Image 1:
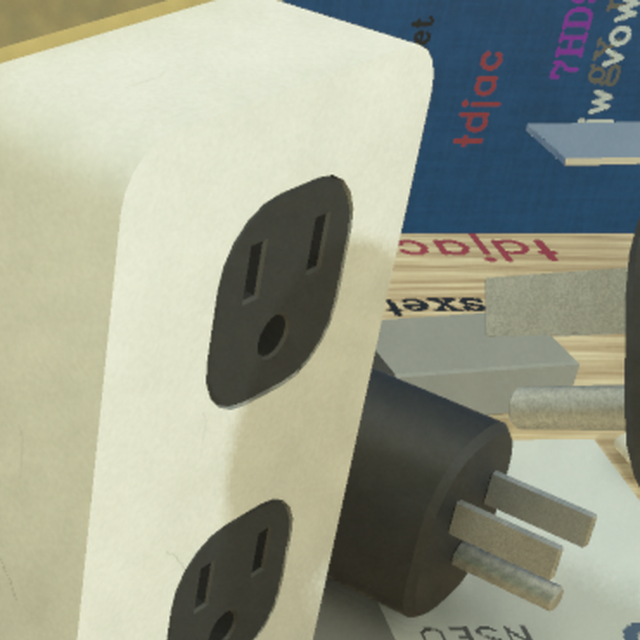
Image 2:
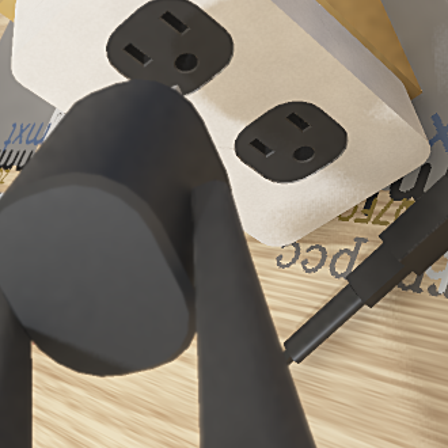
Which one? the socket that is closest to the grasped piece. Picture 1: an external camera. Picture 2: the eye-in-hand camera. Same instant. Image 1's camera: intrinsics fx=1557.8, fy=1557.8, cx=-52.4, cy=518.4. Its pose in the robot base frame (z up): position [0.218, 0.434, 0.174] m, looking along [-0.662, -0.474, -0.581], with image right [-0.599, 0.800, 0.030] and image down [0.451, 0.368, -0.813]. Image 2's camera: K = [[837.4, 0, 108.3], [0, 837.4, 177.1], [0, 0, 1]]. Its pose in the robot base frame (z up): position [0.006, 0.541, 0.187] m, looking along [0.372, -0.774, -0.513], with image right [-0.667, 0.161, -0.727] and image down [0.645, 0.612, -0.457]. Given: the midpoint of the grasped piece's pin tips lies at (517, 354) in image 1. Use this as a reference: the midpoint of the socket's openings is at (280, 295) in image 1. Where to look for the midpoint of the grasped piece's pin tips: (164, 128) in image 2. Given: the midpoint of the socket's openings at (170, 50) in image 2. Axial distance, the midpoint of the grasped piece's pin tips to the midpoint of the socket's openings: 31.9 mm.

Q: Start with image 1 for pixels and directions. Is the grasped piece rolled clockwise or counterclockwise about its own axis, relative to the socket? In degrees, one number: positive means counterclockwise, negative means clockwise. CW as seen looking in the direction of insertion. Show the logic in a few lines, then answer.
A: Across its tip, its midline runs from (517, 429) to (517, 280)
Matched to the socket, that would run from (528, 424) to (505, 283)
So it's rolled about 18° clockwise
Answer: -18
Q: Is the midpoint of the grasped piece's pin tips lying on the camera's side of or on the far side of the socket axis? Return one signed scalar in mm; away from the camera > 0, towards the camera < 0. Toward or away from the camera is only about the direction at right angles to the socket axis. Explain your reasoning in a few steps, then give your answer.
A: Image 1: tip at (517, 354), socket at (280, 295)
Image 2: tip at (164, 128), socket at (170, 50)
Let g be the gap along the axis, d the offset away from image 1's camera, and s the offset downward in image 1
s ≈ -4.6 mm
In image 1 it looks 26.2 mm out along the axis: 0.87 g + 0.49 d + 0.01 s = 26.2
In image 2 it looks -3.7 mm across the axis (right is positive): 0.99 d + 0.13 s = -3.7
Solving: g = 31.9 mm, d = -3.1 mm
Answer: -3.1
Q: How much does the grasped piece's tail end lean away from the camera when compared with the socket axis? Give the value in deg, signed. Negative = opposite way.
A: -11
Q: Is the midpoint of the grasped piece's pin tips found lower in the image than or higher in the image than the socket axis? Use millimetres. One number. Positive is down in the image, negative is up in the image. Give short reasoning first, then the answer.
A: Tip at (517, 354), socket at (280, 295)
Gap along the axis ≈ 31.9 mm
Pushed straight in, it lands at (285, 255)
Its miss has a component of 38.5 px up in the image
Scale that way ≈ 8.3 px/mm
Offset = 38.5 / 8.3 = 4.6 mm
Answer: -4.6
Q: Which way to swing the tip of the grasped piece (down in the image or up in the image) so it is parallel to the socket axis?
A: up
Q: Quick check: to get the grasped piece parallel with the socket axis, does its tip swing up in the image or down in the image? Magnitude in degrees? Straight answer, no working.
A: up, 22°
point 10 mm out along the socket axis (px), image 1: (346, 324)
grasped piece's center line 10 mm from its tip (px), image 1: (605, 352)
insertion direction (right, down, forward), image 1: [-0.68, -0.44, 0.59]
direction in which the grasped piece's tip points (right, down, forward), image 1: [-0.65, -0.05, 0.76]
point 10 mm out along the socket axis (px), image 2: (173, 76)
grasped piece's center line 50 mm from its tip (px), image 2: (104, 249)
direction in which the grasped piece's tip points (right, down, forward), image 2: [0.25, -0.45, 0.86]
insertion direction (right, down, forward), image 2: [-0.04, -0.72, 0.69]
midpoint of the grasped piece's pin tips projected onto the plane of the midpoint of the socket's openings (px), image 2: (153, 39)
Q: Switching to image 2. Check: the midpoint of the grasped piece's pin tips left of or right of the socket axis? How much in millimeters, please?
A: left, 3.7 mm
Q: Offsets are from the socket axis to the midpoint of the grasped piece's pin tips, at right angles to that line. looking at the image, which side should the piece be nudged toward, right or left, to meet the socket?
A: right
